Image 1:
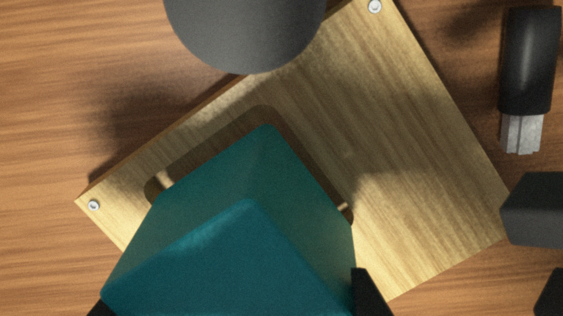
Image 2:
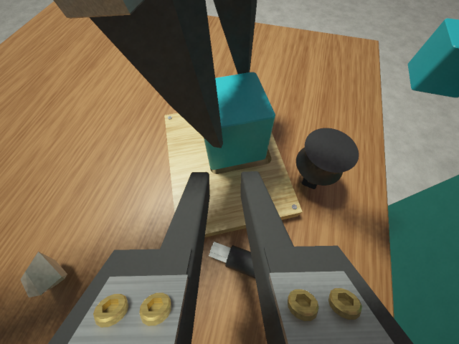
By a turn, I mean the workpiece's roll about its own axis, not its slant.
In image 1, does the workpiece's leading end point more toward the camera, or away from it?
Away
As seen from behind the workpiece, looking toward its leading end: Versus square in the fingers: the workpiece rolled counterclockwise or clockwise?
Counterclockwise
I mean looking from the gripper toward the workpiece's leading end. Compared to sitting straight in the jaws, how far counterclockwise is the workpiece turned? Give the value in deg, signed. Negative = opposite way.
31
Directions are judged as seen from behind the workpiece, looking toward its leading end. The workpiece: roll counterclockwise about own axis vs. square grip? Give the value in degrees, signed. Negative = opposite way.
31
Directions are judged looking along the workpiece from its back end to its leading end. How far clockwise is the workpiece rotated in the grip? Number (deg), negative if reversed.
-31
